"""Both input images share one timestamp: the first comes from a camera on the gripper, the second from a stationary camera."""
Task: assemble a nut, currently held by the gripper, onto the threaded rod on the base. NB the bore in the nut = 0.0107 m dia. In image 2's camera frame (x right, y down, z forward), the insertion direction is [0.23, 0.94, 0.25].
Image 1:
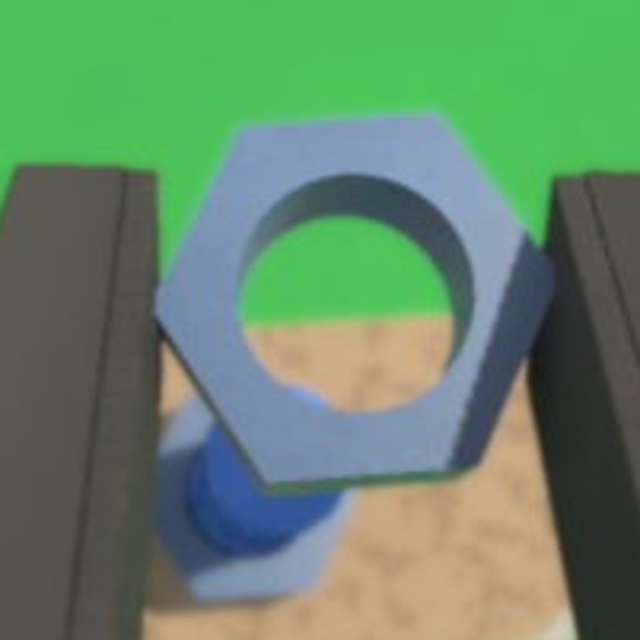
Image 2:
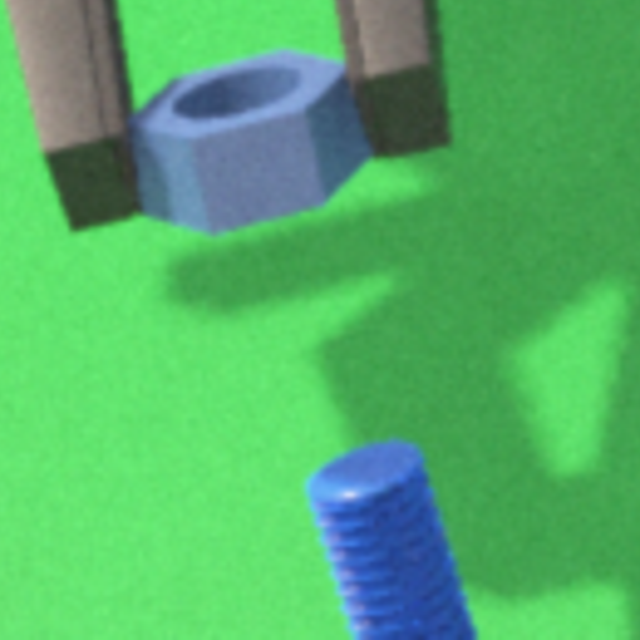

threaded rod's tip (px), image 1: (279, 457)
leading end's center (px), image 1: (344, 322)
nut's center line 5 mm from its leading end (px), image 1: (350, 303)
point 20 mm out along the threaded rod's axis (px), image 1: (313, 420)
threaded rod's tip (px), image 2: (362, 468)
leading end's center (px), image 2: (260, 190)
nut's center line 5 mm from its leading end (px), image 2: (246, 133)
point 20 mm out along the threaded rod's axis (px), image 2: (293, 249)
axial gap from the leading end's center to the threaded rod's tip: 27 mm
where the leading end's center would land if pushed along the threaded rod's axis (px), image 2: (354, 489)
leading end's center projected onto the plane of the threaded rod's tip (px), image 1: (291, 395)
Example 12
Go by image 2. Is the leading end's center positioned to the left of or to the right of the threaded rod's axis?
left
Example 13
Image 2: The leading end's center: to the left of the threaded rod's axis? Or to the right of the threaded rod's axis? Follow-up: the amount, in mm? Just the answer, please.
1 mm left
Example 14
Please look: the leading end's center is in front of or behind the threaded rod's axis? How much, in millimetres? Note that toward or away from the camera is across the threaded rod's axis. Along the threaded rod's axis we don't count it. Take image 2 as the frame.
4 mm in front
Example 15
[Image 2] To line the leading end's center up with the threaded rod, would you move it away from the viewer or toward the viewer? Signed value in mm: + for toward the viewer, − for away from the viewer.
-4
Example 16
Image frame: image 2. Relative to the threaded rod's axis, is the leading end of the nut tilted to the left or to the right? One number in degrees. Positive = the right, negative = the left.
-4
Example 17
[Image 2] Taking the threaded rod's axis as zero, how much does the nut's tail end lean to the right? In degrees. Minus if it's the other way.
4
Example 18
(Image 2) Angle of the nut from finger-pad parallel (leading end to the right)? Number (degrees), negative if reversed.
0
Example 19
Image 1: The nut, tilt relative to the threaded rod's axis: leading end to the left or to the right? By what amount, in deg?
4° right
